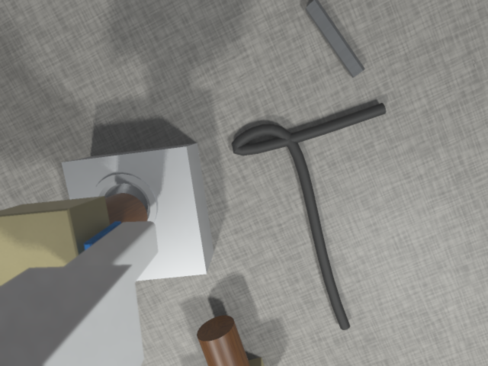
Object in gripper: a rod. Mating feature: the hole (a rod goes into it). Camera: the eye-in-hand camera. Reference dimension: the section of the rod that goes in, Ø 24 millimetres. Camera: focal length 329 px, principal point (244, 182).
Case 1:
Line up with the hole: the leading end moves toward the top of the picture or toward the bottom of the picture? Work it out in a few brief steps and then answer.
Leading end at (124, 216), hole at (123, 206)
Gap along the axis ≈ 11.5 mm
Pushed straight in, it lands at (133, 210)
Its miss has a component of 3.6 px toward the bottom of the picture
Scale that way ≈ 1.84 px/mm
Offset = 3.6 / 1.84 = 2.0 mm
Answer: up
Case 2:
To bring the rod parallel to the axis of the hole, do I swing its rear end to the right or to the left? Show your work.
Leading end at (124, 216)
50 mm back along its center line: (52, 254)
If it were straight, that would be at (66, 257)
The difference has a component of 14.6 px to the left
At about 2.82 px/mm, that's 14.6 / 2.82 = 5.2 mm
Its rear end leans asin(5.2 / 50) = 6° that way, so its leading end points to the right
Answer: right
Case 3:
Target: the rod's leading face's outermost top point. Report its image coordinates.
(123, 193)
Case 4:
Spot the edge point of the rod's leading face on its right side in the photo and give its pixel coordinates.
(147, 217)
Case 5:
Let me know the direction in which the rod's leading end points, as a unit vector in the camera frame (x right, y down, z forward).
[0.15, -0.16, 0.98]
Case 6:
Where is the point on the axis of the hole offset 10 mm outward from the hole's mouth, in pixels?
(115, 211)
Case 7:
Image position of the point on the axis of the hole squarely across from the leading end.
(114, 212)
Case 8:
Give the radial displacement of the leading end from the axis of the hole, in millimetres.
5.5
